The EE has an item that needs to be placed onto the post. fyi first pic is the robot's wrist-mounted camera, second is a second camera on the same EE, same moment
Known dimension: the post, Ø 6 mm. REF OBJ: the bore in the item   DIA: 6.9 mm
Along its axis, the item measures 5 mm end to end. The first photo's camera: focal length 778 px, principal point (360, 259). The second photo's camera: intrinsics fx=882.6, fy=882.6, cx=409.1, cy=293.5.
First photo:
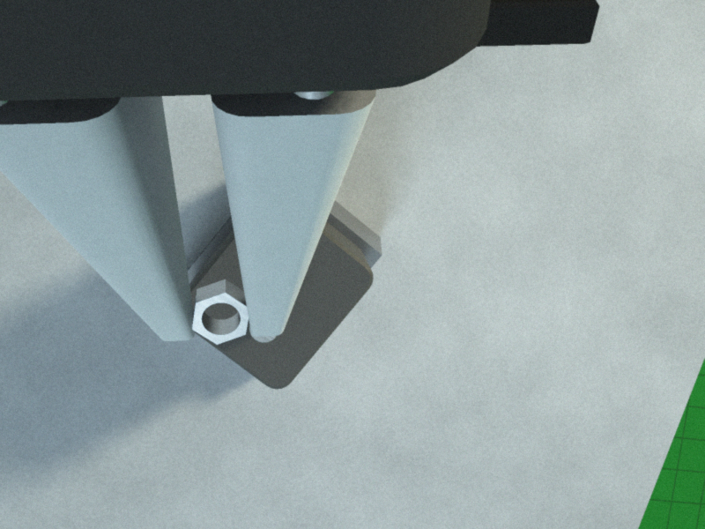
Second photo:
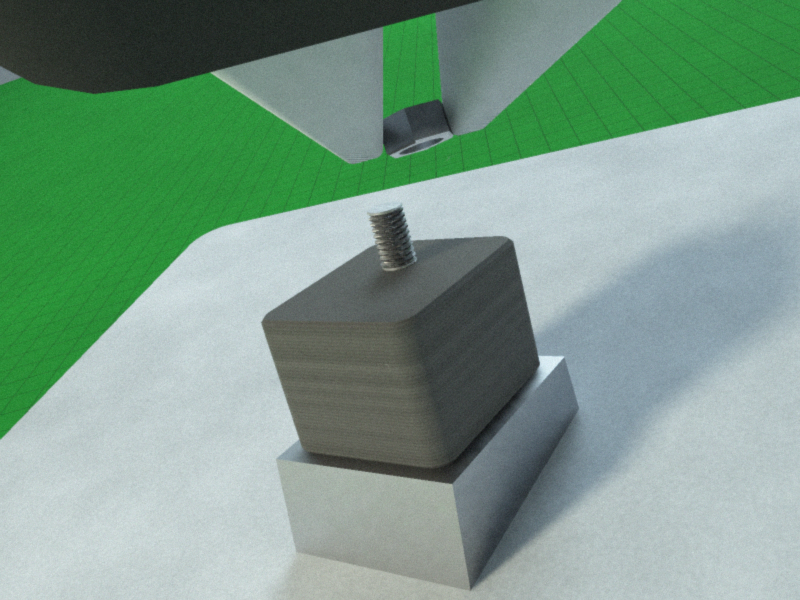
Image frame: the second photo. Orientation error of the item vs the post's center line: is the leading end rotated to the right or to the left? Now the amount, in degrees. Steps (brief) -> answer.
Leading end at (421, 146)
10 mm back along its center line: (399, 81)
If it were straight, that would be at (404, 78)
The difference has a component of 5.5 px to the left
At about 6.92 px/mm, that's 5.5 / 6.92 = 0.8 mm
Its rear end leans asin(0.8 / 10) = 5° that way, so its leading end points to the right
Final answer: 5° right

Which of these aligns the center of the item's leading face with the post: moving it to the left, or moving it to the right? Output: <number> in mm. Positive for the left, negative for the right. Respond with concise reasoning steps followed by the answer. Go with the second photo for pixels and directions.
Leading end at (421, 146), post at (384, 207)
Gap along the axis ≈ 9.1 mm
Pushed straight on, it lands at (435, 204)
Its miss has a component of 50.3 px to the right
Scale that way ≈ 6.5 px/mm
Offset = 50.3 / 6.5 = 7.7 mm
Final answer: 7.7

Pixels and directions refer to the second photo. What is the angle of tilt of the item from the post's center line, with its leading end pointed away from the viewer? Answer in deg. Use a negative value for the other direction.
-18

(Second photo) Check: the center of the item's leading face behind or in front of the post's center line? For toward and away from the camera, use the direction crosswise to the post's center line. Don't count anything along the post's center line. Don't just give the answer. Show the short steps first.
The second photo: leading end at (421, 146), post at (384, 207)
The first photo: leading end at (221, 304), post at (264, 328)
Let g be the gap along the axis, d the offset away from the second photo's camera, and s the offset to the right in the second photo
s ≈ 7.7 mm
In the second photo it looks 7.2 mm out along the axis: 0.97 g + 0.23 d - 0.01 s = 7.2
In the first photo it looks -3.6 mm out along the axis: 0.27 g + 0.96 d + 0.09 s = -3.6
Solving: g = 9.2 mm, d = -7.1 mm
Final answer: In front
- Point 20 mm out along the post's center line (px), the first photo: (260, 359)
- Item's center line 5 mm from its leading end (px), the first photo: (221, 318)
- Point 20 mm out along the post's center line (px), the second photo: (350, 81)
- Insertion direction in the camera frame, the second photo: [0.24, 0.91, 0.33]
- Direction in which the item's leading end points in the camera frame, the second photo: [0.32, 0.95, 0.02]
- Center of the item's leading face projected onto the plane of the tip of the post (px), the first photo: (225, 293)
